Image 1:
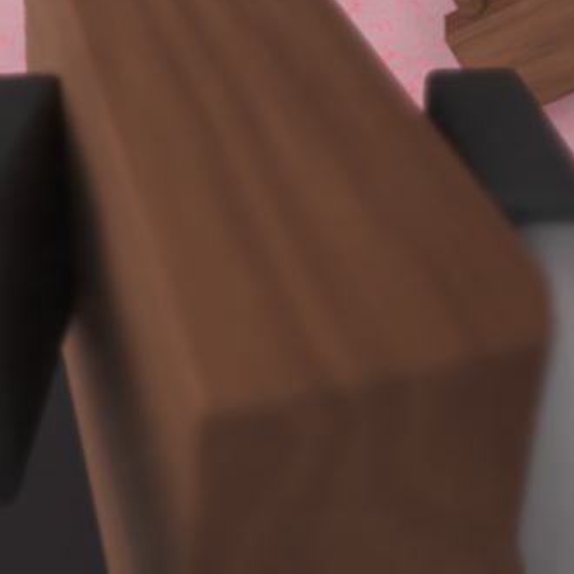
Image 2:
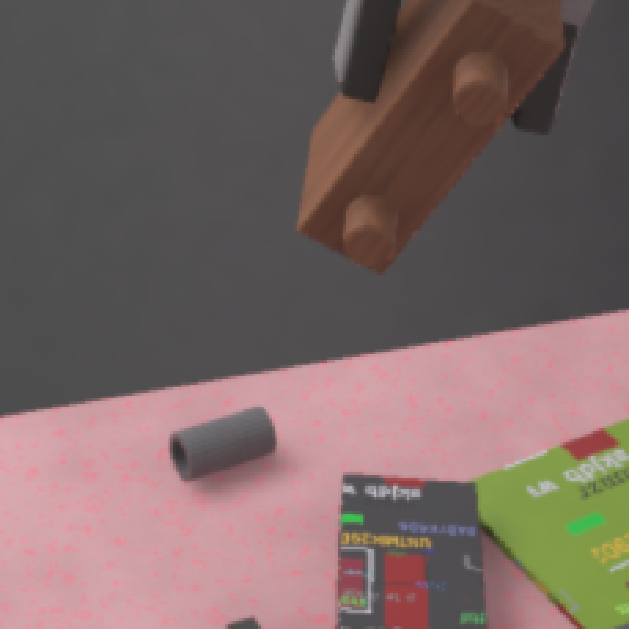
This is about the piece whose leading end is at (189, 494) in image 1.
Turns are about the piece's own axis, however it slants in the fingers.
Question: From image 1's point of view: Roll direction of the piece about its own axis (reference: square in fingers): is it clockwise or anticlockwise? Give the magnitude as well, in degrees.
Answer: anticlockwise, 18.0°

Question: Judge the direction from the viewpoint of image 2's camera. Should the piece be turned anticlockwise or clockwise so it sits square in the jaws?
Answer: anticlockwise

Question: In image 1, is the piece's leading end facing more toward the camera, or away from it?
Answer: away

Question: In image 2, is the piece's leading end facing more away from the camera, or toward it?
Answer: toward

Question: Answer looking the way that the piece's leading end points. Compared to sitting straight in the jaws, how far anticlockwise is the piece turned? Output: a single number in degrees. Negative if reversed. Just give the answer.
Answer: +18.0
